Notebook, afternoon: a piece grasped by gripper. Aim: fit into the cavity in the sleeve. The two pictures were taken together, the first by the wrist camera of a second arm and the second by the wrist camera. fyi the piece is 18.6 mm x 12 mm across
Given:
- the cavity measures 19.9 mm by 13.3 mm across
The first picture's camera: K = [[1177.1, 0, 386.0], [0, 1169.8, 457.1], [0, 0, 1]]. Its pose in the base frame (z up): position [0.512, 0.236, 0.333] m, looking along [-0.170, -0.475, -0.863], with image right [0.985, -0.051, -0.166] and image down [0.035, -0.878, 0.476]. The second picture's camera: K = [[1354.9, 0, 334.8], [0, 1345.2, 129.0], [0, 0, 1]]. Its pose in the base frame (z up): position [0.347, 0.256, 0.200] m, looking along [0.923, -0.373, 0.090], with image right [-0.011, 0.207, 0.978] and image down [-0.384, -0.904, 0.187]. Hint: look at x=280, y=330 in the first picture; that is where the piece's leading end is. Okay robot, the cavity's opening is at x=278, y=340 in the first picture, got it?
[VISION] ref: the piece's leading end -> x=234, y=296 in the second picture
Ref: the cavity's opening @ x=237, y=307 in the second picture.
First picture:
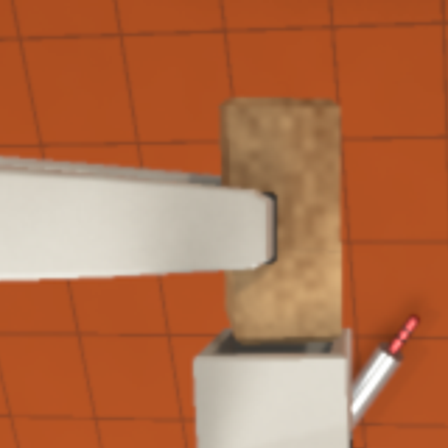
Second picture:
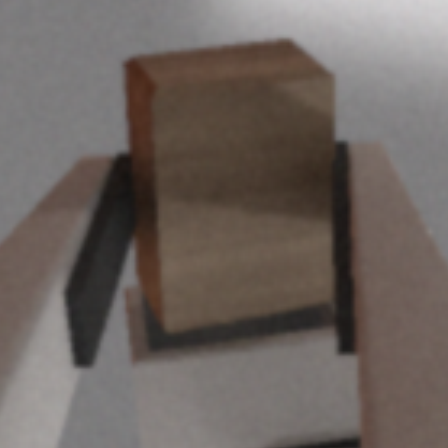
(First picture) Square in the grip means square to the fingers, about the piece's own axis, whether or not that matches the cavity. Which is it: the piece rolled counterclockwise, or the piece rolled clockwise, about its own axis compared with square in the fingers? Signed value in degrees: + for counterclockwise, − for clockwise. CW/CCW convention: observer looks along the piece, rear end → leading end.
21
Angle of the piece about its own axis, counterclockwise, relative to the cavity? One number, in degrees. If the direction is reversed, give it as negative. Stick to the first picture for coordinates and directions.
10
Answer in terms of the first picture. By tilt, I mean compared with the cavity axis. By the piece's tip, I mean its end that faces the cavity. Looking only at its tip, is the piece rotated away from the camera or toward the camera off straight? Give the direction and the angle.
Away from the camera, 3°
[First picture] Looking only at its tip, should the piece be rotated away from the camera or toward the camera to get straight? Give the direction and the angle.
Toward the camera, 3°
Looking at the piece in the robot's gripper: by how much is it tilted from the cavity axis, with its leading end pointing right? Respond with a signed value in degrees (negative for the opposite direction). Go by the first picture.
-1
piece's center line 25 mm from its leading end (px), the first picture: x=276, y=114
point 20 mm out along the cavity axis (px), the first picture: x=273, y=170
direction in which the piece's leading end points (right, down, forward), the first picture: [-0.01, 0.96, 0.29]
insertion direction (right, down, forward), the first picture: [0.01, 0.97, 0.24]
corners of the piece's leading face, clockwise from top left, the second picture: x=146, y=289, x=292, y=263, x=324, y=303, x=171, y=332
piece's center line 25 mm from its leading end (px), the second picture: x=227, y=77
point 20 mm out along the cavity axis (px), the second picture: x=223, y=137
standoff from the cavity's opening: 1 mm
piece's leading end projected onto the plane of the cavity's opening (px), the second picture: x=235, y=306
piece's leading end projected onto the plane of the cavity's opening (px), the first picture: x=280, y=340
